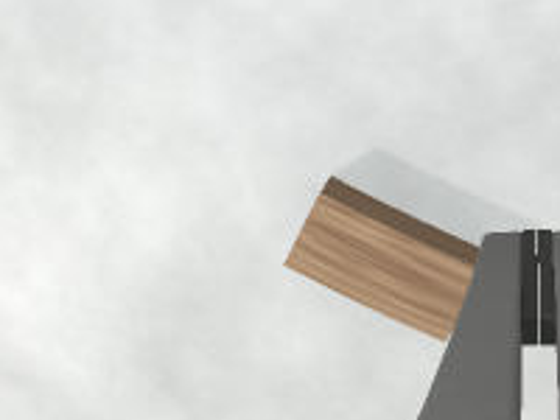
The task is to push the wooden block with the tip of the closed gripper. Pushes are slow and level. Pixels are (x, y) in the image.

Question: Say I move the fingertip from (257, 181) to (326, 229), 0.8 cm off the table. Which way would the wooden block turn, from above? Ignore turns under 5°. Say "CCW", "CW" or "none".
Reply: none
